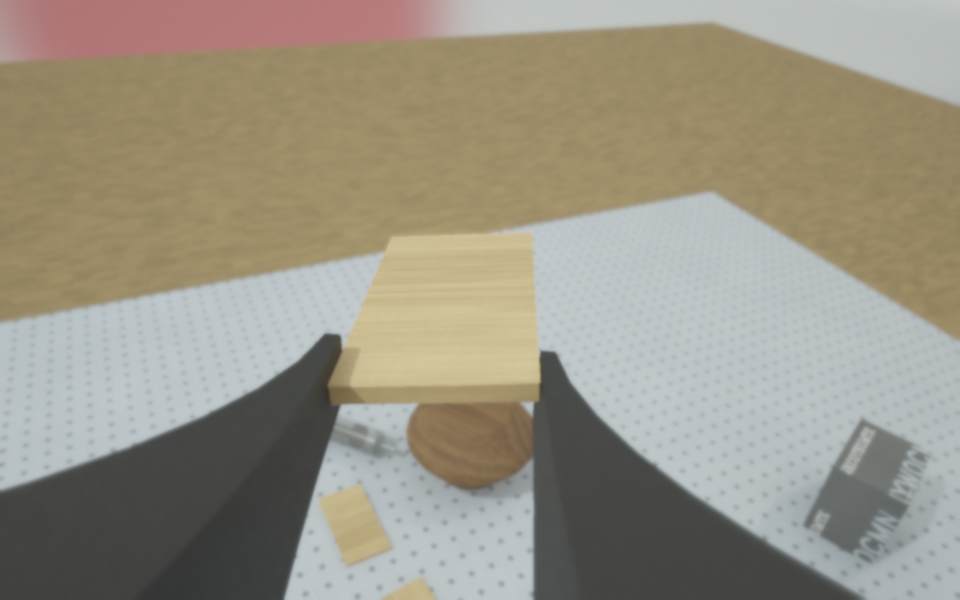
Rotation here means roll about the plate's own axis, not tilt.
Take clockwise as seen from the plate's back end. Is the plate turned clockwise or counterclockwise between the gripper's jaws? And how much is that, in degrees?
6.8 degrees counterclockwise

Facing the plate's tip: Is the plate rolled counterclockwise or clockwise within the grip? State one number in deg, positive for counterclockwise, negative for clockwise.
-6.8

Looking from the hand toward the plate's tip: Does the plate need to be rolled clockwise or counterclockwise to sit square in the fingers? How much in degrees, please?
6.8 degrees clockwise
